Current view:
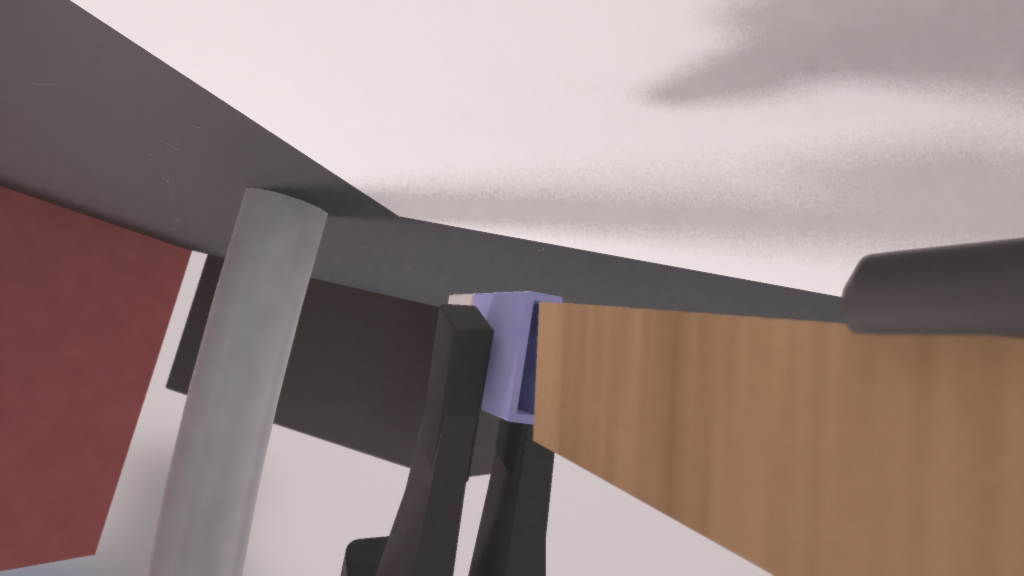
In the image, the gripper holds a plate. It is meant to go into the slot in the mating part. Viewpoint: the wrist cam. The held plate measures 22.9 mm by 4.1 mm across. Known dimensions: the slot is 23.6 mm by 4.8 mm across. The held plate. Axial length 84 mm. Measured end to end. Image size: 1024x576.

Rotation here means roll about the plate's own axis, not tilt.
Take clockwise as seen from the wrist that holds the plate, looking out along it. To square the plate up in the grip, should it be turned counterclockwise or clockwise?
counterclockwise
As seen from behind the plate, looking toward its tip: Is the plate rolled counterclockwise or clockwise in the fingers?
clockwise
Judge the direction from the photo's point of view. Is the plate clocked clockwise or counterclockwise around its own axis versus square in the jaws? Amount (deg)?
clockwise, 9°
